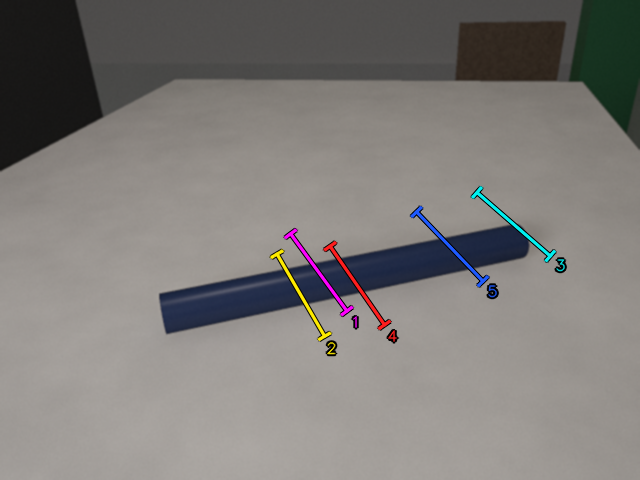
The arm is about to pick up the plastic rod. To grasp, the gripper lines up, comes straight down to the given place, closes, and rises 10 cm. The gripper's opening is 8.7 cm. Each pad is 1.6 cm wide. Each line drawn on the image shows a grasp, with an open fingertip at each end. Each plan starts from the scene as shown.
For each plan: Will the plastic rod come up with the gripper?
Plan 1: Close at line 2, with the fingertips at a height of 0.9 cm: Yes
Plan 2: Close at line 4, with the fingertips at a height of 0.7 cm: Yes
